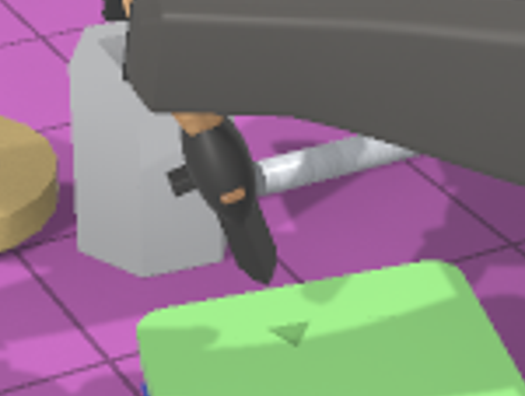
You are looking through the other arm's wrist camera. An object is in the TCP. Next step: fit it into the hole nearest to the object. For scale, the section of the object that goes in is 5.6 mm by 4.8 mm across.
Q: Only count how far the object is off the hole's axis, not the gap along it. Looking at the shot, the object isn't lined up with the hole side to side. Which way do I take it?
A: Right

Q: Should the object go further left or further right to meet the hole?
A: right

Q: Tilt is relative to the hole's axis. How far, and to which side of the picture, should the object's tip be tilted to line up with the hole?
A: 14° to the left

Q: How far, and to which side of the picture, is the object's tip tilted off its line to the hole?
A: 14° to the right
